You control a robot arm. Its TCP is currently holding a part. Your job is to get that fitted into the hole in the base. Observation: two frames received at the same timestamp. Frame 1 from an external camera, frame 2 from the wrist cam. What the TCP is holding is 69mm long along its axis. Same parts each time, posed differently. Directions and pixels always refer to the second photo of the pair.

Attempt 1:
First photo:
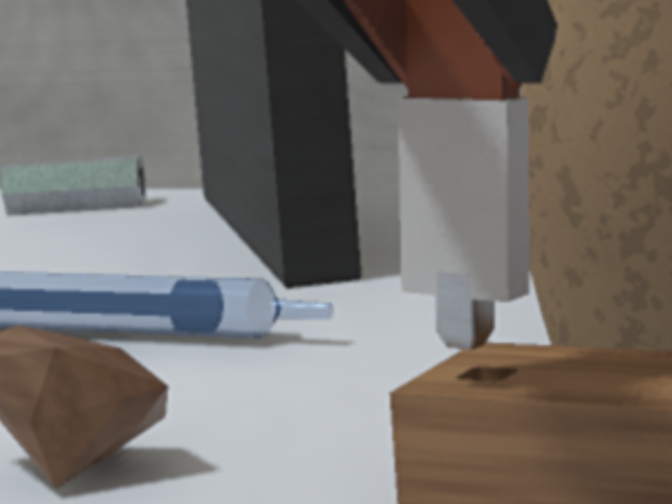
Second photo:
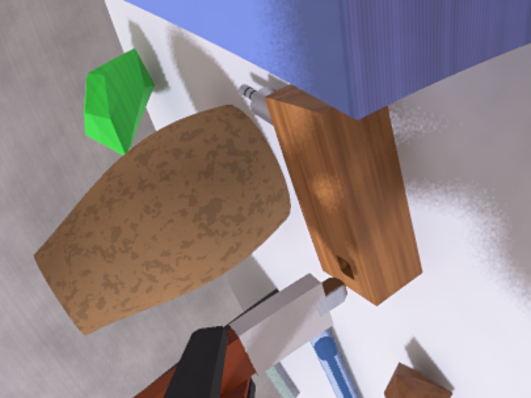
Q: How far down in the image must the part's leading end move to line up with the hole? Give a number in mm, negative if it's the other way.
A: -3.7

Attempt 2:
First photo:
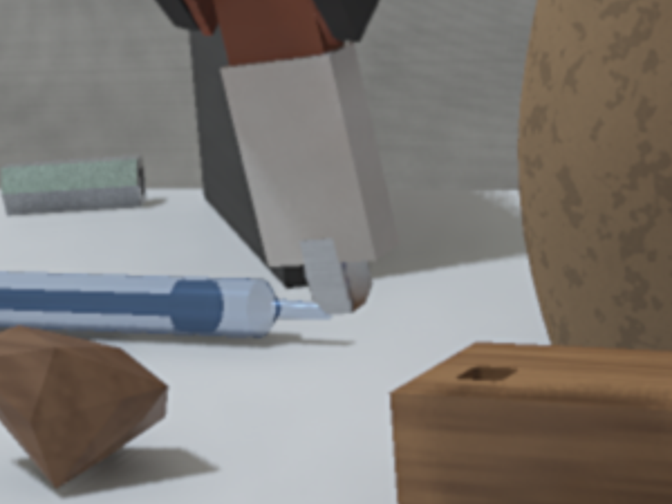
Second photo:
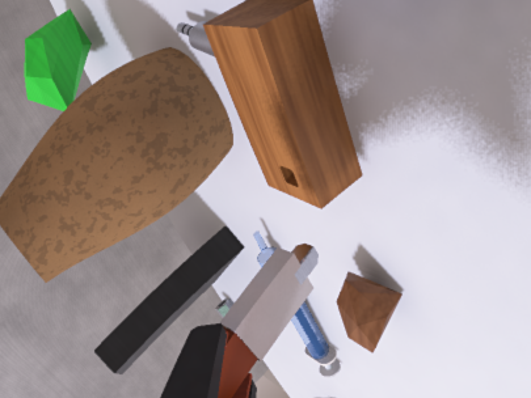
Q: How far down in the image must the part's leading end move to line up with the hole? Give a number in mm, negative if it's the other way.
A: -19.7

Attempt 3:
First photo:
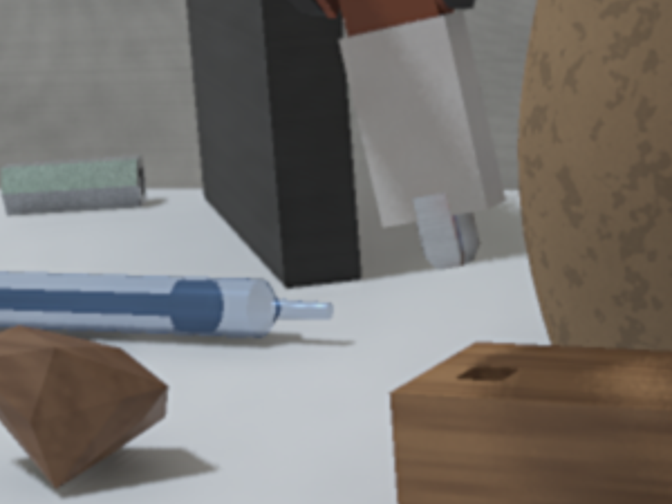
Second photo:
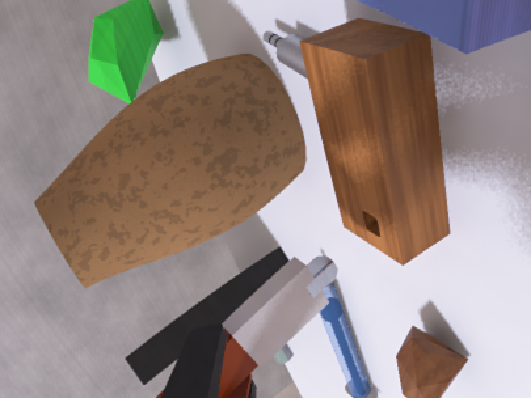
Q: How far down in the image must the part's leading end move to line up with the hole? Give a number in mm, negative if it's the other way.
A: -2.7
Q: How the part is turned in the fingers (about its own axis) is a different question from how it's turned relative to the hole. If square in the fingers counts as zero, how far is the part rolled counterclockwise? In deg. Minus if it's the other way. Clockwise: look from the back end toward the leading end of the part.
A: 0.1

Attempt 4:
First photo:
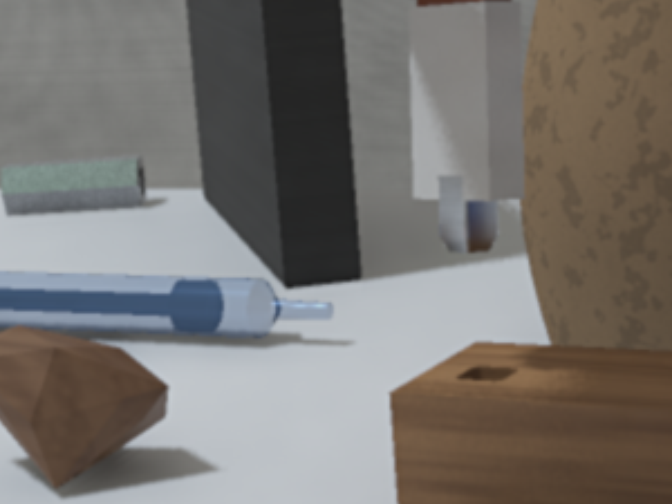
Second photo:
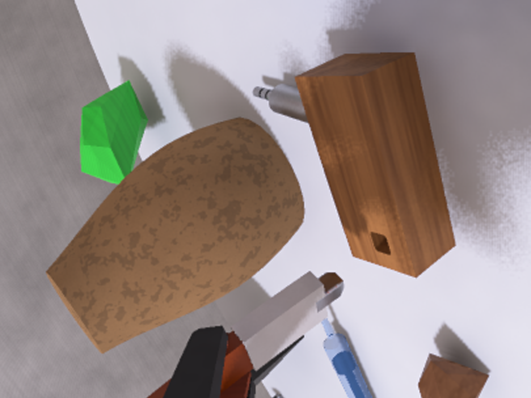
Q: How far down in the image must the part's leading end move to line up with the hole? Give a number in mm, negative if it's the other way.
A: -1.1

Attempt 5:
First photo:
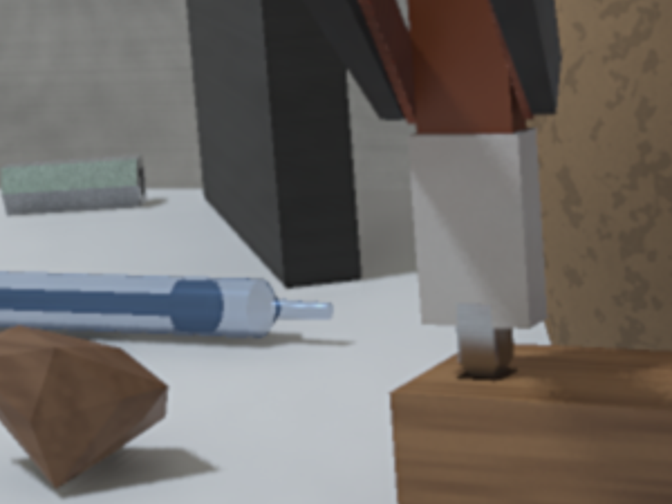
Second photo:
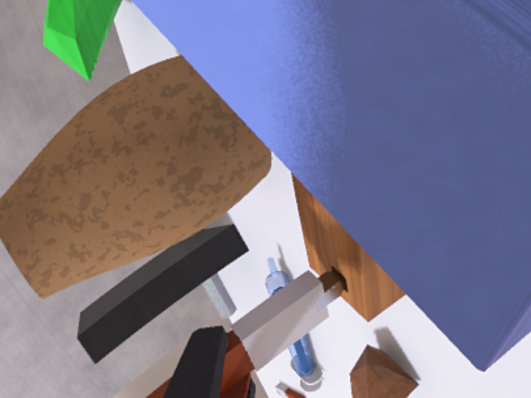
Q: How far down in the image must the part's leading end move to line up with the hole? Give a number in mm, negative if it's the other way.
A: -0.1
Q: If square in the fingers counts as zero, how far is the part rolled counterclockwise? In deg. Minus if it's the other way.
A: -12.0

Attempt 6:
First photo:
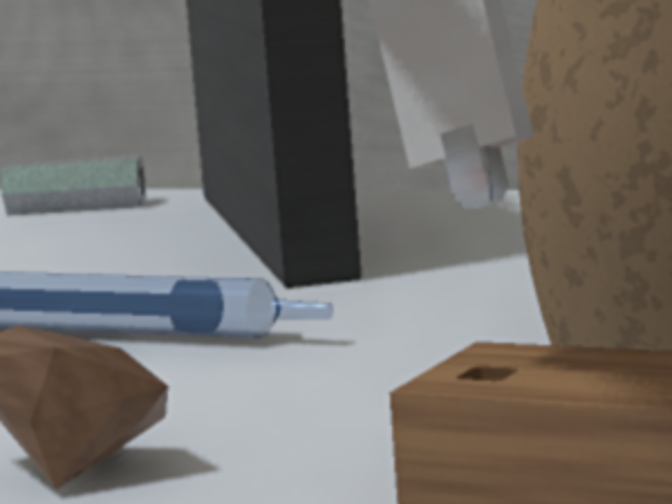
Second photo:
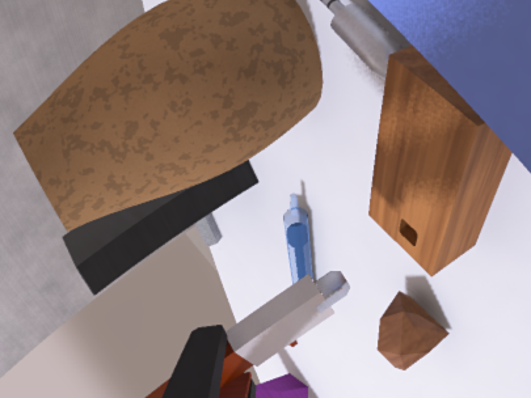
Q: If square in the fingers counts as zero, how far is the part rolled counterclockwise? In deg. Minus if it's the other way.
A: -22.3
